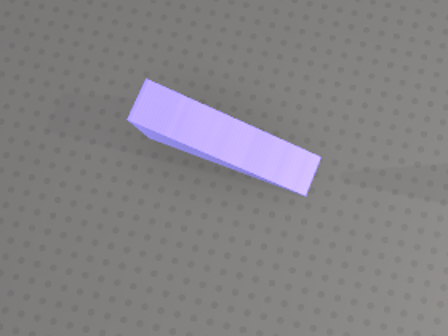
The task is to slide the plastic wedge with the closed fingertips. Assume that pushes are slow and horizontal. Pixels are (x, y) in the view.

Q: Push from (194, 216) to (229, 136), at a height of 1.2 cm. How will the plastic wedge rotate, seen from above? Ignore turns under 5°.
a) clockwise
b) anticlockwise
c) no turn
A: b
